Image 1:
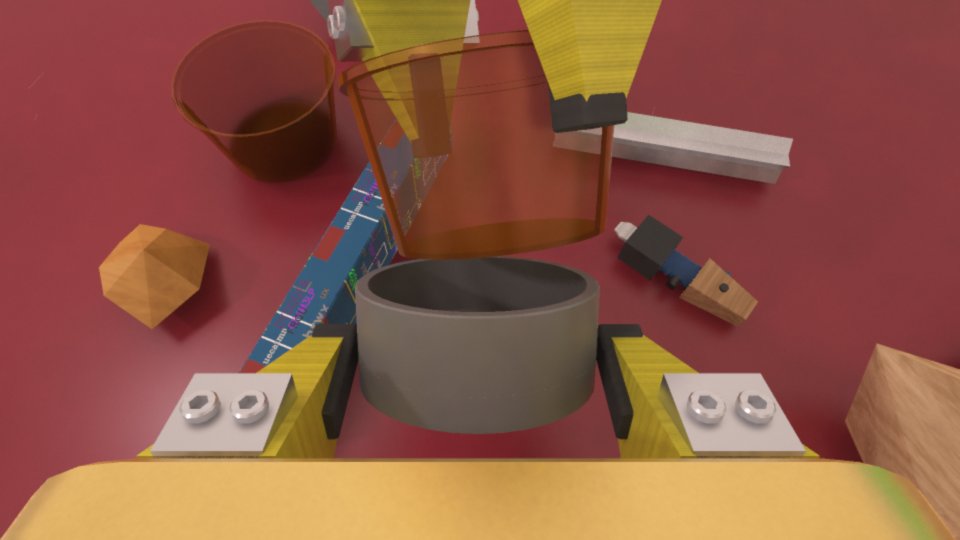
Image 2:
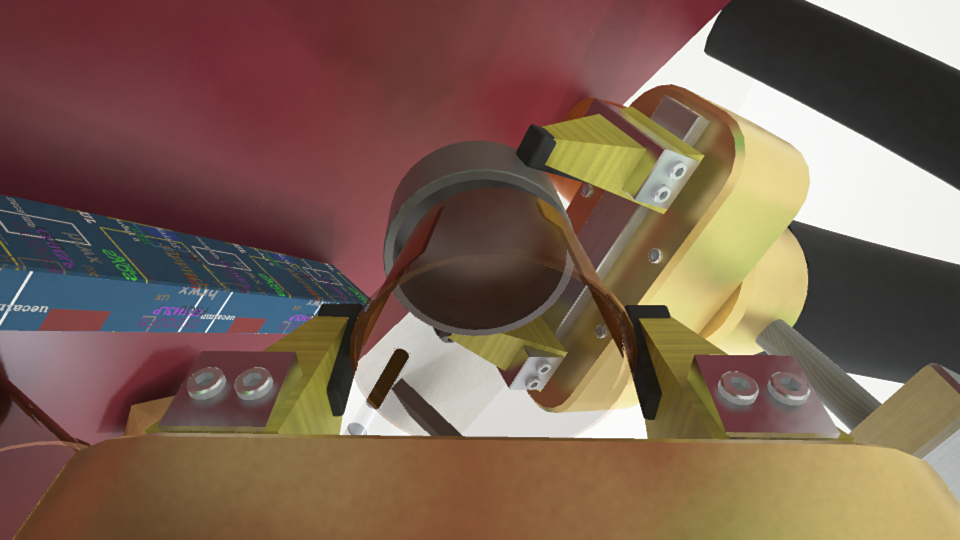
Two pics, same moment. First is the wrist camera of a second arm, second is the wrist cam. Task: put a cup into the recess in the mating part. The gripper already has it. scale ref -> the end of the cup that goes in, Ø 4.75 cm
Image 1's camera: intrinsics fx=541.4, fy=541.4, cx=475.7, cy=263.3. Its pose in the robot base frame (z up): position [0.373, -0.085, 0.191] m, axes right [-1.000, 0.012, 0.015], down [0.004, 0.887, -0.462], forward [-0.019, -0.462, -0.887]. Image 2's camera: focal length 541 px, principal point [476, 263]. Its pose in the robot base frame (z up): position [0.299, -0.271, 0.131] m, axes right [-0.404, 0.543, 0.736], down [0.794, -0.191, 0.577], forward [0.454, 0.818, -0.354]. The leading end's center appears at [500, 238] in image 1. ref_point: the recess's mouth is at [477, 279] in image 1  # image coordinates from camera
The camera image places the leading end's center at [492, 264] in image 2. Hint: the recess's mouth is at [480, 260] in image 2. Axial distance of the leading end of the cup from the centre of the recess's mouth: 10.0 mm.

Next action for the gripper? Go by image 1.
Swing the cup's tail end 7° right, pivoting on its leading end. Shift the cup 5 mm left. Then slide it straight in.
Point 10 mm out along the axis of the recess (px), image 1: [477, 237]
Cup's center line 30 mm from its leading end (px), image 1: [485, 105]
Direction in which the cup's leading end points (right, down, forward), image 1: [0.12, 0.98, 0.18]
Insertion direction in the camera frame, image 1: [0.00, 0.98, 0.22]
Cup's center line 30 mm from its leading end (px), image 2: [492, 342]
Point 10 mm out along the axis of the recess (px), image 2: [482, 279]
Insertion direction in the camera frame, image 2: [-0.06, -0.52, 0.85]
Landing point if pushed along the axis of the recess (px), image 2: [489, 246]
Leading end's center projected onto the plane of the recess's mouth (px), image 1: [500, 279]

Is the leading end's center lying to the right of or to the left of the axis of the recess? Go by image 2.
Right

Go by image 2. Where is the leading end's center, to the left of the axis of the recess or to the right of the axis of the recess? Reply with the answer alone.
Right
